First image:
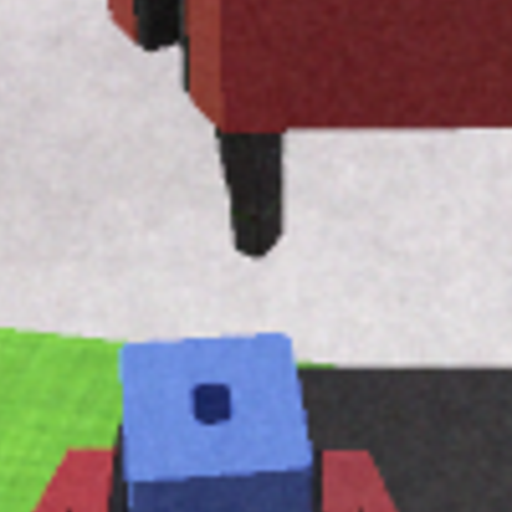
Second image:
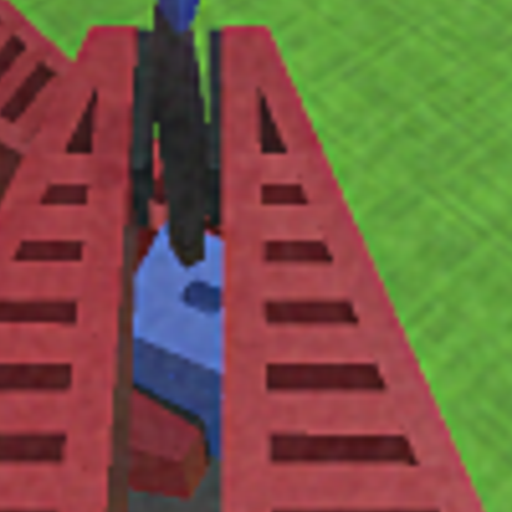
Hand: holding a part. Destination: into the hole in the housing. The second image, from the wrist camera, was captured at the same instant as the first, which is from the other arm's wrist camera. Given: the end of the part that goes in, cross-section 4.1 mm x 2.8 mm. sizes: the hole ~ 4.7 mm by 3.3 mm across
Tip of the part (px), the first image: (259, 240)
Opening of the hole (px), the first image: (212, 402)
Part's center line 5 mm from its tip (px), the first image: (256, 188)
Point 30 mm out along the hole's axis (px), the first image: (201, 93)
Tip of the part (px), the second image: (186, 250)
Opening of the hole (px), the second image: (203, 296)
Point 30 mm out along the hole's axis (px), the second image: (201, 147)
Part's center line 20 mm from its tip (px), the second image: (180, 131)
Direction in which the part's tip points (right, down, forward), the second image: [0.02, 0.69, 0.72]
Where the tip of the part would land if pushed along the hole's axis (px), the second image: (189, 326)
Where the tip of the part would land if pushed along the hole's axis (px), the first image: (259, 399)

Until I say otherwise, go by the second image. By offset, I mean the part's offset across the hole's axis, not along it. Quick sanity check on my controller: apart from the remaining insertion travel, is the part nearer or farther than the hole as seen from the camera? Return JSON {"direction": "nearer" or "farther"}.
{"direction": "nearer"}

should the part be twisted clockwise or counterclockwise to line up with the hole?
counterclockwise

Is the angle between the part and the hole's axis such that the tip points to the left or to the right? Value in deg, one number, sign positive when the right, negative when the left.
0.7

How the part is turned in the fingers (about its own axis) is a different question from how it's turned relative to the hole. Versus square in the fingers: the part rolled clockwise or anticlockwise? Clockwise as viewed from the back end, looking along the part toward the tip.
Anticlockwise

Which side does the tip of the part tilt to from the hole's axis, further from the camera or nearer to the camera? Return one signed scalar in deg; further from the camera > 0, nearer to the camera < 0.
-2.7

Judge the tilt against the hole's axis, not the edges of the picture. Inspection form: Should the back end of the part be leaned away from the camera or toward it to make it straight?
The back end should be leaned 2.7° toward the camera.
